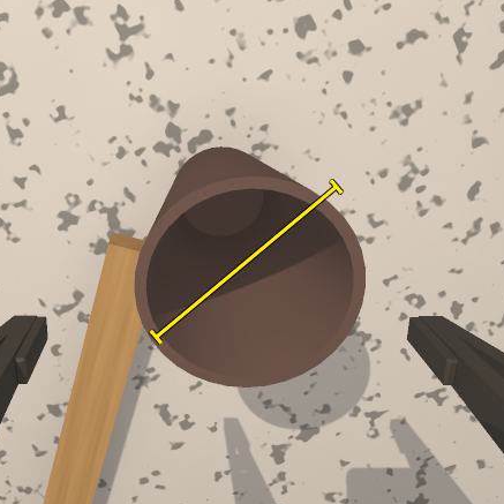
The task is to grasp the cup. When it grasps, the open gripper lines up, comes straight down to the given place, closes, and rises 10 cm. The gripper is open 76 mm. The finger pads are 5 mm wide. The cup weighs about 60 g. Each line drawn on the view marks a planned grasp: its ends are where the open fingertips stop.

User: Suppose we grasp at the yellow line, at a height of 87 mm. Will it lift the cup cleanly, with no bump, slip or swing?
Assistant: Yes
